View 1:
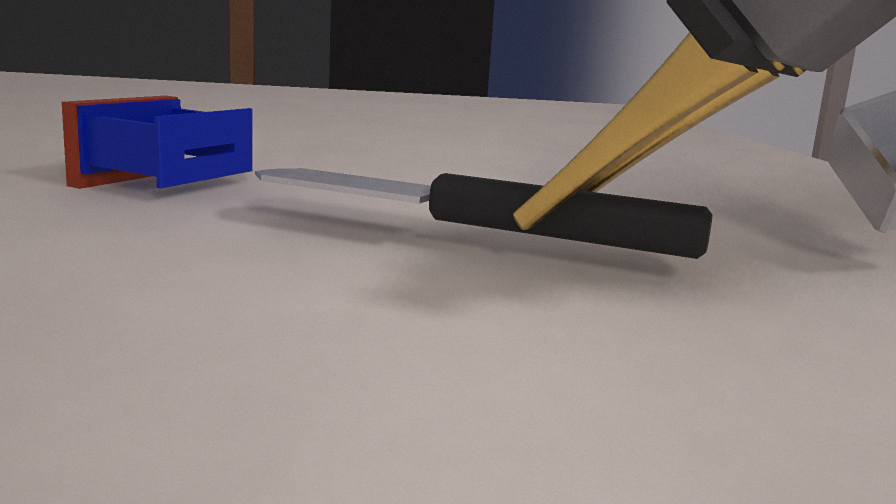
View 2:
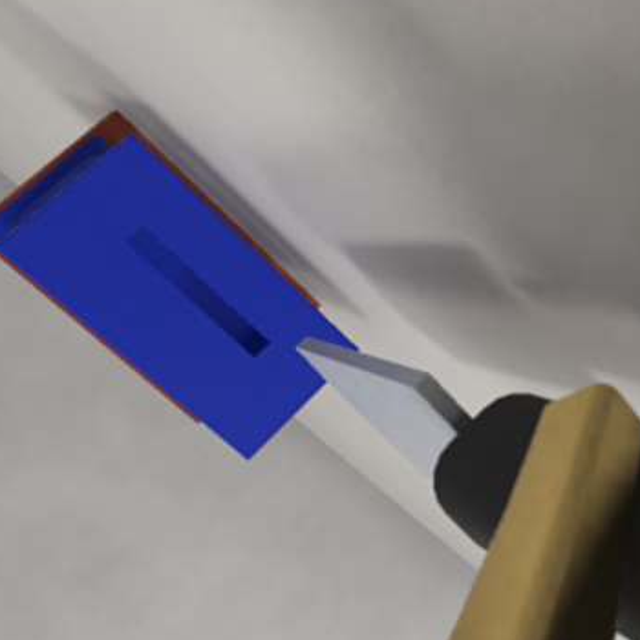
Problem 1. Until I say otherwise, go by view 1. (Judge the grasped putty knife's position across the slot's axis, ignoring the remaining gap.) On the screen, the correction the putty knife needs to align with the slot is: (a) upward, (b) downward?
(a) upward

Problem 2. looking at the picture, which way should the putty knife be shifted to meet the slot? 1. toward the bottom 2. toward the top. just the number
2

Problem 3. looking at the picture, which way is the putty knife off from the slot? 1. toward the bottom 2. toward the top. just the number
1

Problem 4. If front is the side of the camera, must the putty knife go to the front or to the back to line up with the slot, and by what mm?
To the back, 17.1 mm.

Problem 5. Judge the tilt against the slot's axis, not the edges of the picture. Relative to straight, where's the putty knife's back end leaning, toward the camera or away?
It's leaning away from the camera.

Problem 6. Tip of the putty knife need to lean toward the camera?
No

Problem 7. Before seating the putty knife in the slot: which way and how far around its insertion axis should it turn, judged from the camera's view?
counterclockwise 3°

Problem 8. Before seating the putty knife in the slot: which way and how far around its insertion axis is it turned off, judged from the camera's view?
clockwise 3°
